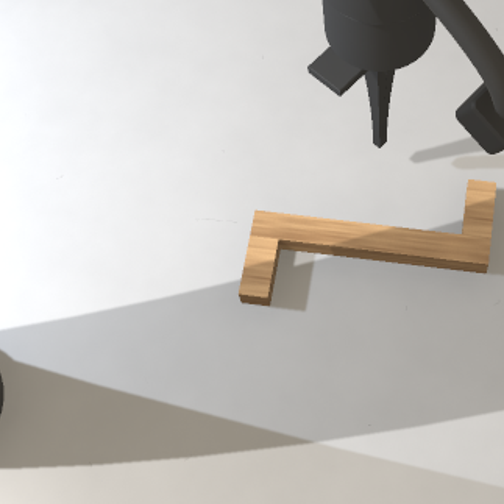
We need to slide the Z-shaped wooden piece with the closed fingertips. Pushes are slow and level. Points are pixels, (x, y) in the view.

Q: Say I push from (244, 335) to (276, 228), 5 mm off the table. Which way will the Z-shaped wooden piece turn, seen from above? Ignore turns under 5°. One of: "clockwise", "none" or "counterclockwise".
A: clockwise

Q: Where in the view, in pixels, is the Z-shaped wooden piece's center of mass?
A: (370, 241)

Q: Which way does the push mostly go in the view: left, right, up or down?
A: up
